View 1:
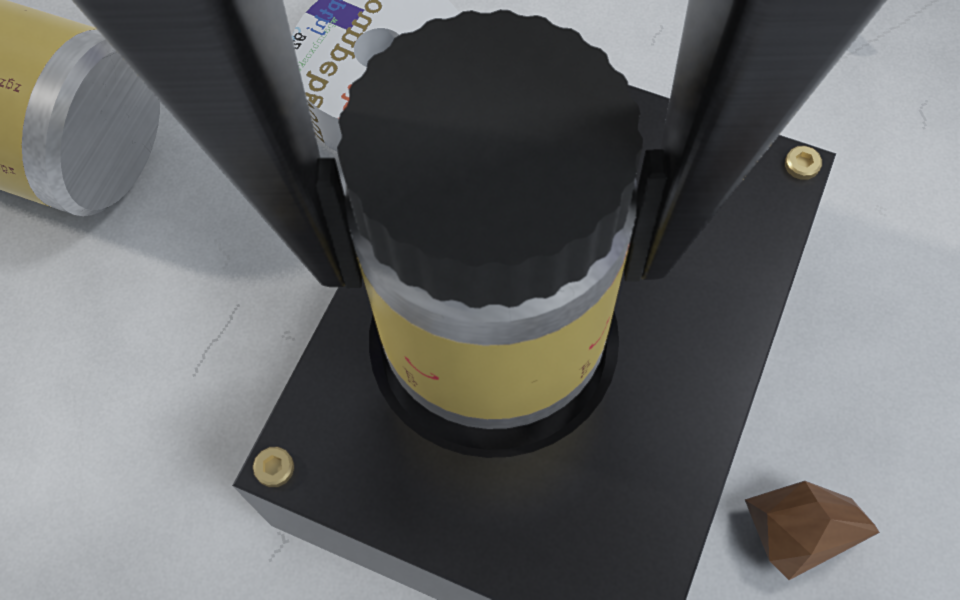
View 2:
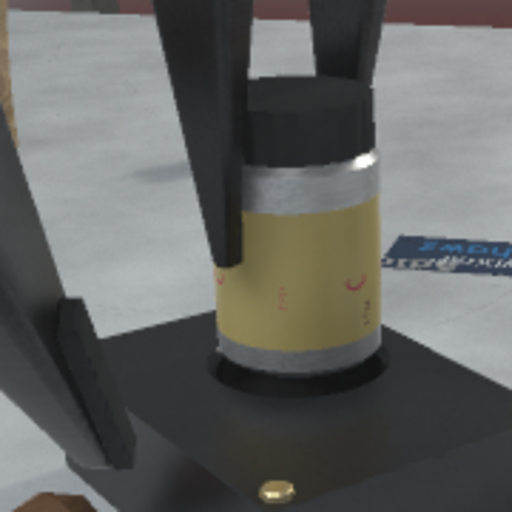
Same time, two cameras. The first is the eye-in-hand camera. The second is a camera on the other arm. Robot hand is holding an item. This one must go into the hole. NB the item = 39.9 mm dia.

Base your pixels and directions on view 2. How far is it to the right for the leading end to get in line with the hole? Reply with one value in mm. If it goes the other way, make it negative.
-0.5
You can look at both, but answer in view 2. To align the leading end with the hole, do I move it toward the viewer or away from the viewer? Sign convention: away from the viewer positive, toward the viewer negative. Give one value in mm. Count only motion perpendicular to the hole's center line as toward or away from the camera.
0.5
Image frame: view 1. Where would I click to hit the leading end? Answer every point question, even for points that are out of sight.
(493, 325)
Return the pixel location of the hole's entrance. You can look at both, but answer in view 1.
(493, 336)
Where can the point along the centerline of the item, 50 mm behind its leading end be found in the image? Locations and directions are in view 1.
(490, 179)
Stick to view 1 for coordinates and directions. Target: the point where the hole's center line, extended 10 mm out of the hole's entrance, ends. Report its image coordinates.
(493, 313)
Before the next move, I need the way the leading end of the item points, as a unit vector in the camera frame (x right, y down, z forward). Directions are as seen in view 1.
[0.02, 0.41, 0.91]
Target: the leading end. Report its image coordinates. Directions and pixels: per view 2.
(300, 347)
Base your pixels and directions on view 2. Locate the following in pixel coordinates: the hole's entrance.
(299, 359)
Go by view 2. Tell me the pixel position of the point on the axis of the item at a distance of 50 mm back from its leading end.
(292, 144)
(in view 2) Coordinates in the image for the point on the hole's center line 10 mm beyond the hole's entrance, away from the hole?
(297, 321)
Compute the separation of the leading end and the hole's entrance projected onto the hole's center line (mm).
3.4 mm
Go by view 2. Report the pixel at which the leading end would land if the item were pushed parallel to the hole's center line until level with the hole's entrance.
(301, 360)
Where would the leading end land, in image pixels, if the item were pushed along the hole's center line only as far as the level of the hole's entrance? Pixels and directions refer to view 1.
(494, 332)
